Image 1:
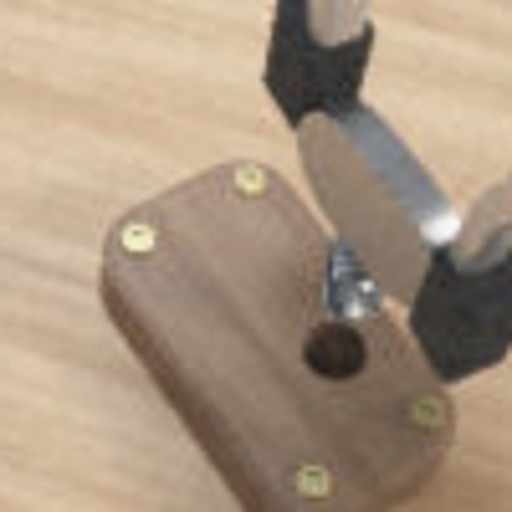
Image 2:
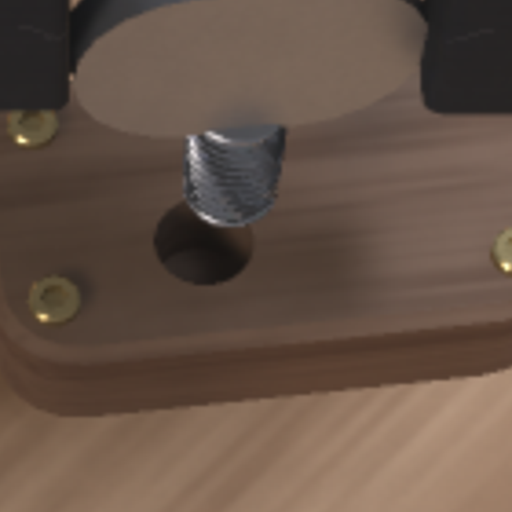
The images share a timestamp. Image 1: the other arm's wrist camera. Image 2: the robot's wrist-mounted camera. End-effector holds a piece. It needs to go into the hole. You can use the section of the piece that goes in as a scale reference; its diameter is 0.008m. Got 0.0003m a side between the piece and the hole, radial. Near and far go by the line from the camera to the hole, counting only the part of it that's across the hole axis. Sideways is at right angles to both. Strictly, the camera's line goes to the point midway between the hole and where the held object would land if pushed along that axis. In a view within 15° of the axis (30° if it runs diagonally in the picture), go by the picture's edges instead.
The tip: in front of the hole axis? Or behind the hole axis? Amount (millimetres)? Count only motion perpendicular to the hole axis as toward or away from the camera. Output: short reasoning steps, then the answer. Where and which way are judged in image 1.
Image 1: tip at [350, 295], hole at [334, 351]
Image 2: tip at [229, 187], hole at [204, 241]
Let g be the gap along the axis, d the offset away from image 1's camera, and s the offset to the right in image 1
s ≈ -0.2 mm
In image 1 it looks 7.1 mm out along the axis: 0.47 g + 0.88 d = 7.1
In image 2 it looks 4.6 mm out along the axis: 0.48 g - 0.55 d - 0.68 s = 4.6
Solving: g = 11.5 mm, d = 1.9 mm
Final answer: Behind, 1.9 mm
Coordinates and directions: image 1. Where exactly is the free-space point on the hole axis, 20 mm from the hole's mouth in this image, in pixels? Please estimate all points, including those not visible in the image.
[358, 275]
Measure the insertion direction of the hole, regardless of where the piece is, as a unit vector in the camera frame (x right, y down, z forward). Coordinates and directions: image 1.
[-0.01, 0.47, 0.88]
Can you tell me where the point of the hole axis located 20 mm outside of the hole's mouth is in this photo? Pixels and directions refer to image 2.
[215, 119]
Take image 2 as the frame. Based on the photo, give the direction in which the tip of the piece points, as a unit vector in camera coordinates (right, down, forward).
[0.03, 0.48, 0.88]
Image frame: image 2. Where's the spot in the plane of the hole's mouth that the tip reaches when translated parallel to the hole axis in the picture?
[222, 253]
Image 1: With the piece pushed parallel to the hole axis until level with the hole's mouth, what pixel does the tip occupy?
[337, 337]
